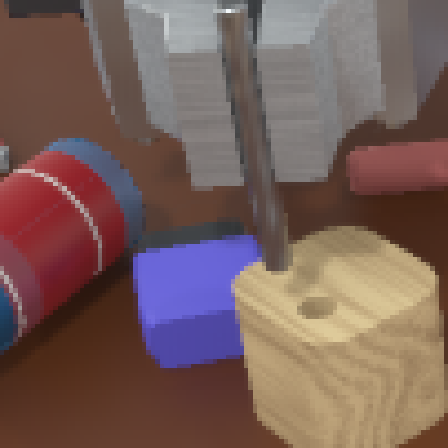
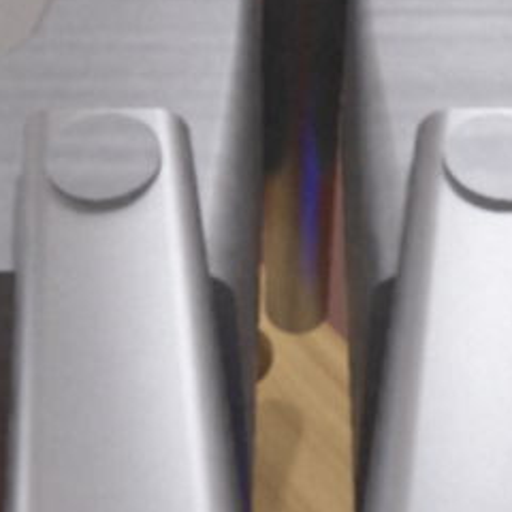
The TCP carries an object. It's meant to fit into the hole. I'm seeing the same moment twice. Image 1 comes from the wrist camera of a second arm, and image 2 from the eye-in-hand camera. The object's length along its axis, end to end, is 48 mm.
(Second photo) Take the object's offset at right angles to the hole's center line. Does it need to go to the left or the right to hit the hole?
left
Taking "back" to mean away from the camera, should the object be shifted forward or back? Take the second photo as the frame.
back
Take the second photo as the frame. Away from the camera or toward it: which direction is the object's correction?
Away from the camera.
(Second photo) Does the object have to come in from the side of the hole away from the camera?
No
